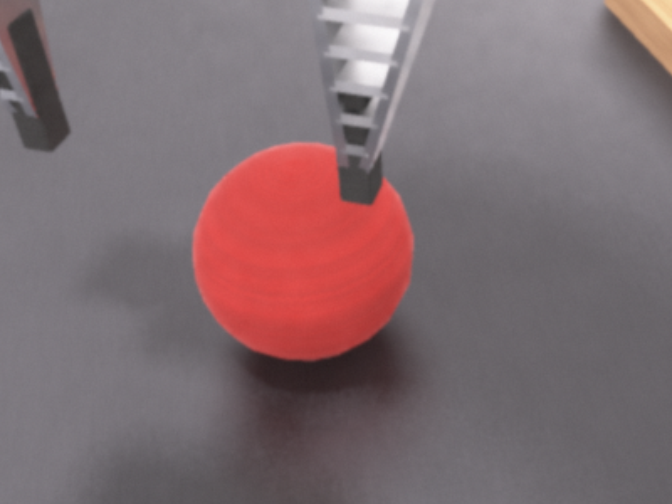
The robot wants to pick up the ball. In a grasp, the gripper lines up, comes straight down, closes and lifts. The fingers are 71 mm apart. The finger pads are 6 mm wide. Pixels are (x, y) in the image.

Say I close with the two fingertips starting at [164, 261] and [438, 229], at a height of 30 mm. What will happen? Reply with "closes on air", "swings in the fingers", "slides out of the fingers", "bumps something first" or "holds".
holds
